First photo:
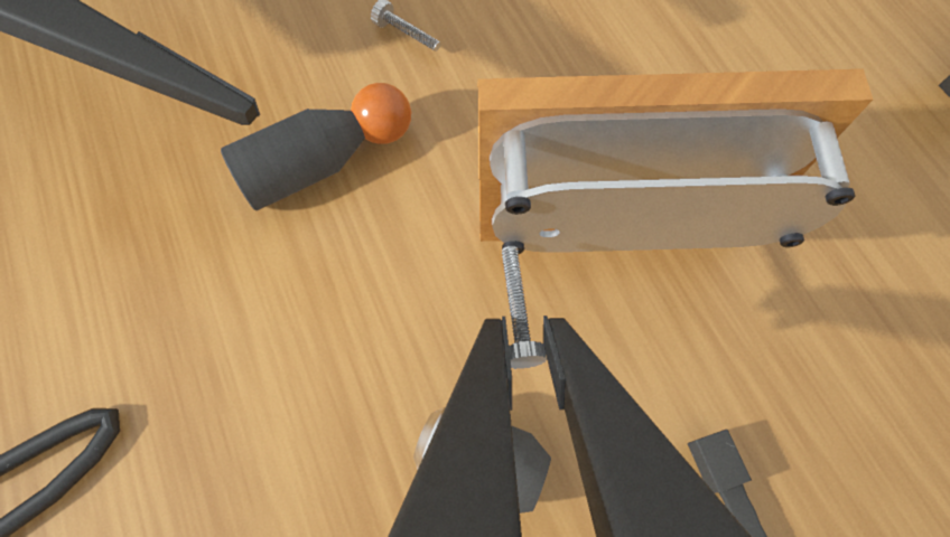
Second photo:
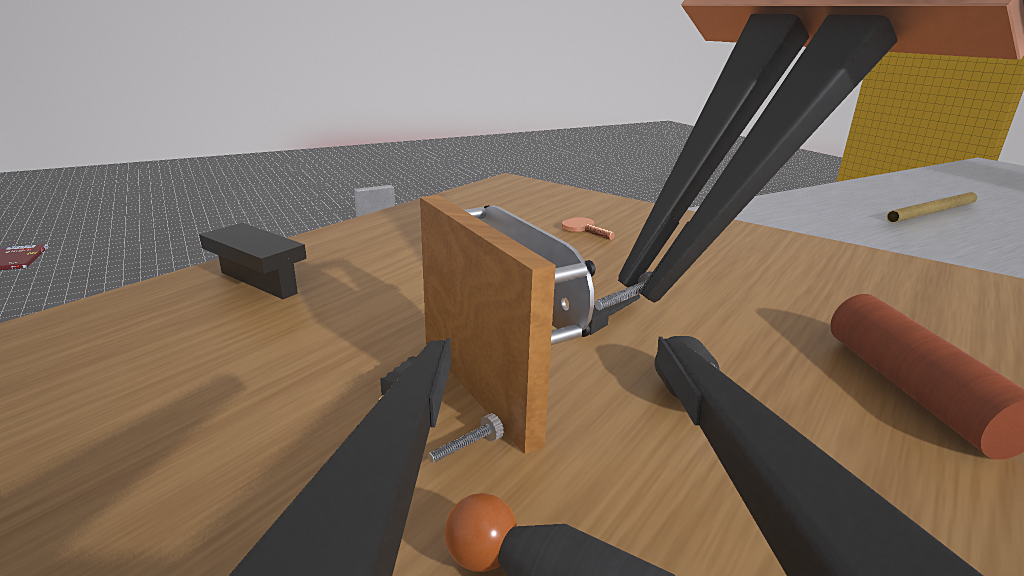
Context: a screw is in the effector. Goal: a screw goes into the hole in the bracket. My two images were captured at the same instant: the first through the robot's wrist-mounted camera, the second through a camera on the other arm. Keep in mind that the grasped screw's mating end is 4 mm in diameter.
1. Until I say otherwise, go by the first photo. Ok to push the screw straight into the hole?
No. Swing the screw's rear end 5° left and 3° farther from the camera, pivoting on its tip. Shift the screw 10 mm right and 3 mm farther from the camera. Then guide it straight in.
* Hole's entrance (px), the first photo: x=549, y=233
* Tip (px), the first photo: x=509, y=249
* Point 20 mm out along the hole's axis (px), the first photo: x=555, y=309
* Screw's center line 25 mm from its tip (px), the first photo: x=523, y=348
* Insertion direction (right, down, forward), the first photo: [-0.03, -0.93, 0.38]
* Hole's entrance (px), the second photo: x=568, y=302
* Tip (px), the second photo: x=598, y=305
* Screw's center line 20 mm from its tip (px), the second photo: x=637, y=289
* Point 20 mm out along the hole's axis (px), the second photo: x=611, y=292
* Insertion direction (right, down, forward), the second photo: [-0.86, 0.19, -0.47]
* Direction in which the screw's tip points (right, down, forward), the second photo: [-0.82, 0.28, -0.50]
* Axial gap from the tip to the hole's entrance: 5 mm
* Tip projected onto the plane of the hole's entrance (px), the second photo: x=586, y=308
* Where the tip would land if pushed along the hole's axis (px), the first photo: x=508, y=230
